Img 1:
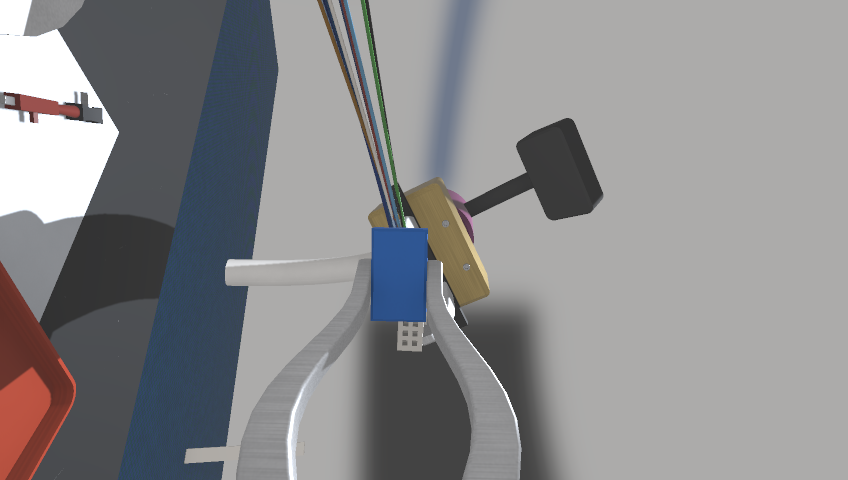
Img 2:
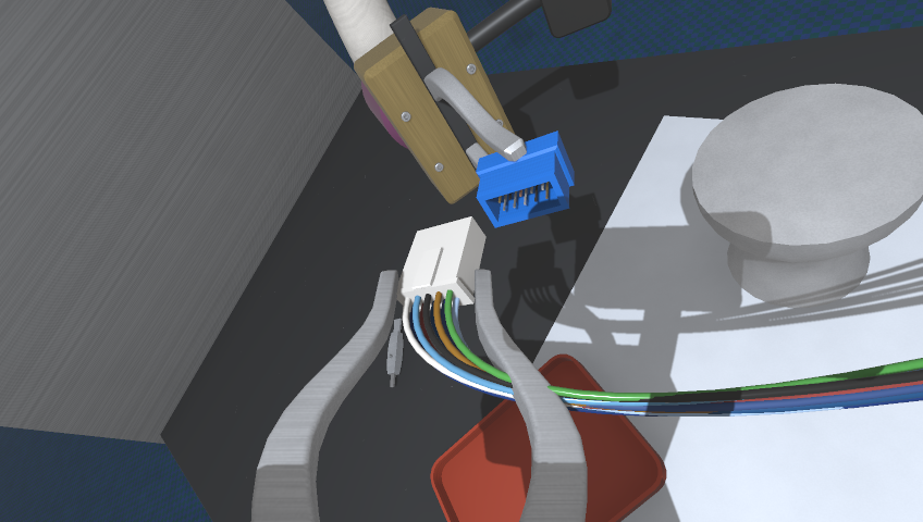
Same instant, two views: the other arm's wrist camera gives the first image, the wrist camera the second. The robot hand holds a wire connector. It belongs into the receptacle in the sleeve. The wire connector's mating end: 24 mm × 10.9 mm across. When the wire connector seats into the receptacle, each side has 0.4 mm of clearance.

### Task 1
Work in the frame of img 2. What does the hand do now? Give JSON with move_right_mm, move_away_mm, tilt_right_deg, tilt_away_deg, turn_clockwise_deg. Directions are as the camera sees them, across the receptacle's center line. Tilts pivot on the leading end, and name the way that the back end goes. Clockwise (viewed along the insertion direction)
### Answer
{"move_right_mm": 23.9, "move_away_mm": -11.9, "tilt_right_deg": 2, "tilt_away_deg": -2, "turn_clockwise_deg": 1}
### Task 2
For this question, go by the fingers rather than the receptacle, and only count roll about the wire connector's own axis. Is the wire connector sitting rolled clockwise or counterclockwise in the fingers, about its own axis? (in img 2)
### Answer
Counterclockwise
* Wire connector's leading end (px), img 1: (410, 323)
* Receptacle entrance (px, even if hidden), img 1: (403, 266)
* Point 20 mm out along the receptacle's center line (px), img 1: (406, 259)
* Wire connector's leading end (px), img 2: (451, 233)
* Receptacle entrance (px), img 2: (522, 202)
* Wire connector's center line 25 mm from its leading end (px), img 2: (435, 287)
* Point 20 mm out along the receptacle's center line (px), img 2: (518, 242)
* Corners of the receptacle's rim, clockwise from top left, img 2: (484, 200), (549, 181), (560, 205), (498, 222)
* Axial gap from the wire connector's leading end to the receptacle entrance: 10 mm
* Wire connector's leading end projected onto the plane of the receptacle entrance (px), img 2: (455, 215)
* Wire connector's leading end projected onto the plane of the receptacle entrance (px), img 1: (409, 330)
